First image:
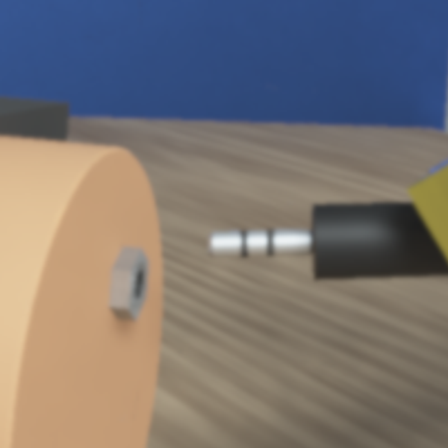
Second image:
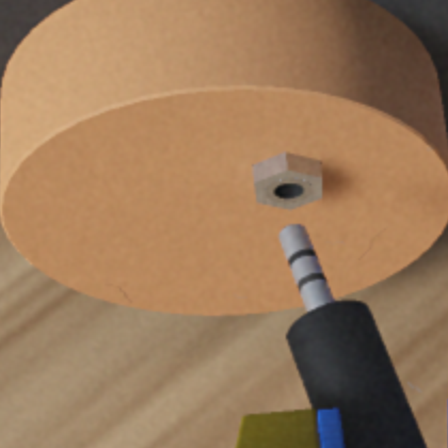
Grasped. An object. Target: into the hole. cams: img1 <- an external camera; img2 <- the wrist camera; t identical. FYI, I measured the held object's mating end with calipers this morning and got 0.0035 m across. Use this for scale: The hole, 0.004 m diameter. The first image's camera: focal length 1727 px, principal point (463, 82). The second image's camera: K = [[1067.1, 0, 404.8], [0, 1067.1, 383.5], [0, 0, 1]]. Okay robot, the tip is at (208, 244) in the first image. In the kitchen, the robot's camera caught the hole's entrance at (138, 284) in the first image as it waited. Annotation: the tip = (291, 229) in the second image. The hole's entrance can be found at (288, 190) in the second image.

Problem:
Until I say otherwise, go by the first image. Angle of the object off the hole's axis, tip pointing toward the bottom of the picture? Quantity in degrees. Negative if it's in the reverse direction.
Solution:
7
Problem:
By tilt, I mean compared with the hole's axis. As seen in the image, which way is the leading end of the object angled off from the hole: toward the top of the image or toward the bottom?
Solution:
bottom
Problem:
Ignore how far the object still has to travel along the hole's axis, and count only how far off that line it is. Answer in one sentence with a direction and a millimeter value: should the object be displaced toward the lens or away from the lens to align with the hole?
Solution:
It should be displaced 1.3 mm away from the lens.
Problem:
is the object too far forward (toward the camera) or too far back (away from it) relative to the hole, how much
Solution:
too far forward, 1.3 mm
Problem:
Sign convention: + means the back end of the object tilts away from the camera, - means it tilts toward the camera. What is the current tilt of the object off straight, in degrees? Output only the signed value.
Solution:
+13
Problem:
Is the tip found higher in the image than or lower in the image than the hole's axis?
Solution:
higher
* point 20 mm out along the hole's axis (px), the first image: (284, 299)
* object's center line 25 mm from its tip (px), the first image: (394, 239)
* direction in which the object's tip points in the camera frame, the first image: [-0.99, 0.02, -0.13]
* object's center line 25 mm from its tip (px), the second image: (360, 406)
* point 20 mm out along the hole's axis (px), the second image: (302, 331)
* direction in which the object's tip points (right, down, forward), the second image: [-0.35, -0.85, 0.39]
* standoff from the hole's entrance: 9.2 mm
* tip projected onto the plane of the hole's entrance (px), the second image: (285, 164)
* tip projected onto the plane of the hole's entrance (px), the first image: (141, 238)
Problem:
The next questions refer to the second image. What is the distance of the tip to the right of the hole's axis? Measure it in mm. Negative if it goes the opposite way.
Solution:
-0.2
